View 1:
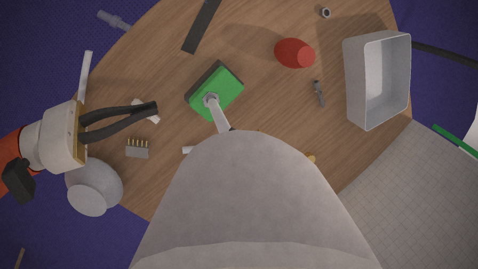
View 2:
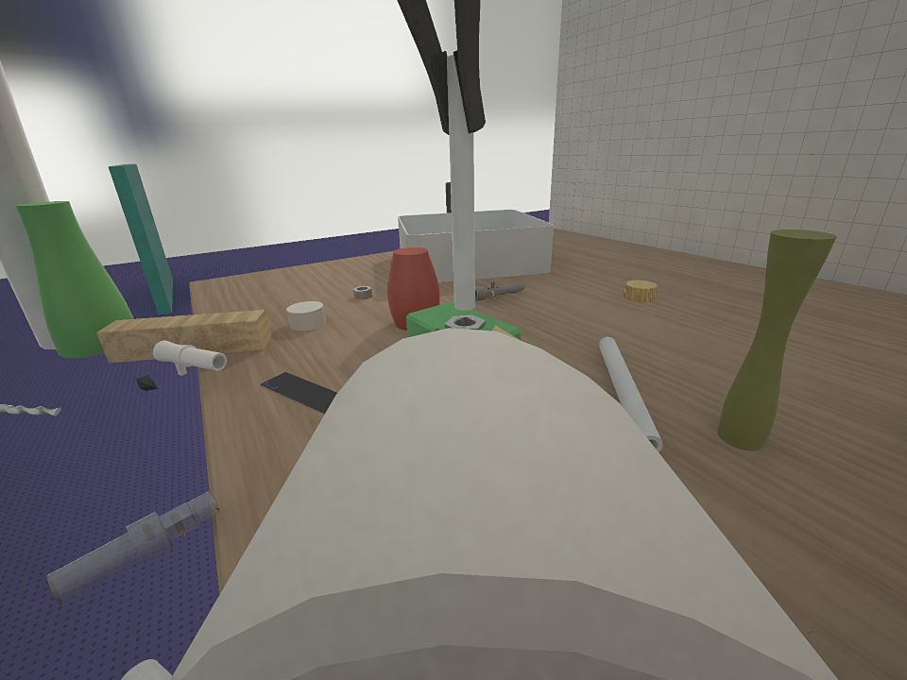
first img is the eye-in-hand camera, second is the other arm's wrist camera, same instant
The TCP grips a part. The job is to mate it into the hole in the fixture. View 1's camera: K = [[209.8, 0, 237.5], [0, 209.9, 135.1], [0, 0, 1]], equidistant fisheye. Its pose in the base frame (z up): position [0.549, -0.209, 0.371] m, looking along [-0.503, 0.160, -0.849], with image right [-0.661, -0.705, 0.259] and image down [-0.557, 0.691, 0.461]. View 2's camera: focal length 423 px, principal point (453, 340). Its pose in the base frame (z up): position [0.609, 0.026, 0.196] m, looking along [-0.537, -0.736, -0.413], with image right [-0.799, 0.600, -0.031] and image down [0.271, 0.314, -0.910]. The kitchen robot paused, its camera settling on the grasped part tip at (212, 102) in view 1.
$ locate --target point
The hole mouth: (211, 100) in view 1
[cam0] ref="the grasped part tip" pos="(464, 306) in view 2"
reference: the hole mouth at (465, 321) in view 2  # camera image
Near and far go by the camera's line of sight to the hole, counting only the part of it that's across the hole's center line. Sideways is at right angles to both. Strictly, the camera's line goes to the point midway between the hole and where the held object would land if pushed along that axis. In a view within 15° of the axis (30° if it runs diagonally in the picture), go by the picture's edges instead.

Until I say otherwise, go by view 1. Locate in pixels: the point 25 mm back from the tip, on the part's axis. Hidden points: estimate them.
(215, 109)

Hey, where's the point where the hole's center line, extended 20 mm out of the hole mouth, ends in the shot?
(213, 105)

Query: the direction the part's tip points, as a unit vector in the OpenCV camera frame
[-0.26, -0.46, 0.85]

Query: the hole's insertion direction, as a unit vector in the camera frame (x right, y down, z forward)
[-0.26, -0.46, 0.85]

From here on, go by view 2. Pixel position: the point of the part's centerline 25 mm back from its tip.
(464, 267)

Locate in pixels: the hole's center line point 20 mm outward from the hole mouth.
(464, 291)

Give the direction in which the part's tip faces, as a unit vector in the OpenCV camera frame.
[0.03, 0.91, 0.41]

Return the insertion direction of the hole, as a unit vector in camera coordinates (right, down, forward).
[0.03, 0.91, 0.41]

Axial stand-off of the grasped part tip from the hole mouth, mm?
10.1 mm

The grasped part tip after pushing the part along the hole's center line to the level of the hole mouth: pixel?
(465, 321)

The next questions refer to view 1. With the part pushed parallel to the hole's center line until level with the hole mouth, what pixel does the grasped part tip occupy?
(211, 100)
